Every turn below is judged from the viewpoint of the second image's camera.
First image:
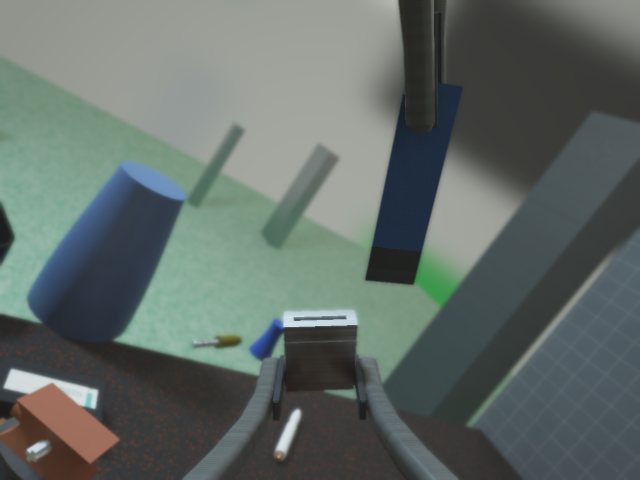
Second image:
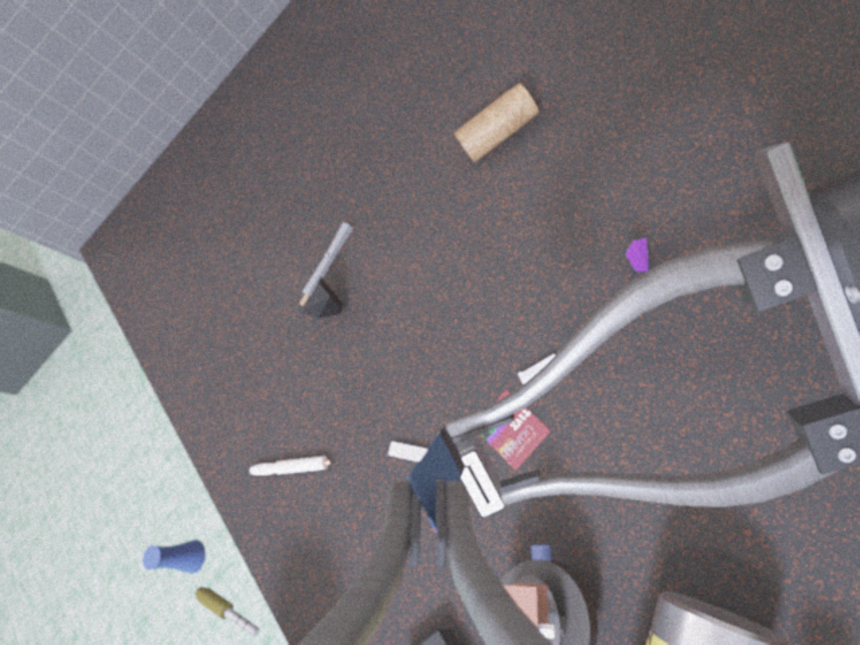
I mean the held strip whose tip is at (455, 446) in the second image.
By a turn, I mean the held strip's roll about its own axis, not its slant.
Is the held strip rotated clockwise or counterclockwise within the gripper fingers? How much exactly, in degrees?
Counterclockwise, 29°
